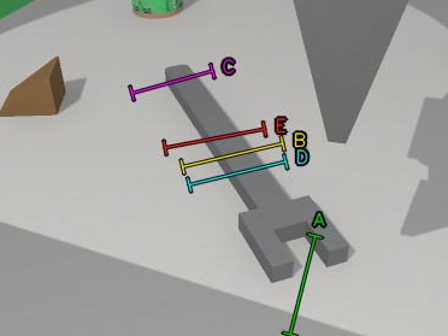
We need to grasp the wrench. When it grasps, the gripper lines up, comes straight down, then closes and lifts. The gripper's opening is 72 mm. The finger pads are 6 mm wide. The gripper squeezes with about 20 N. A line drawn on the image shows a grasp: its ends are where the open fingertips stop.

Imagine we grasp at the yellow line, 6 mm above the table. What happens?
It's held firmly, and lifts cleanly.
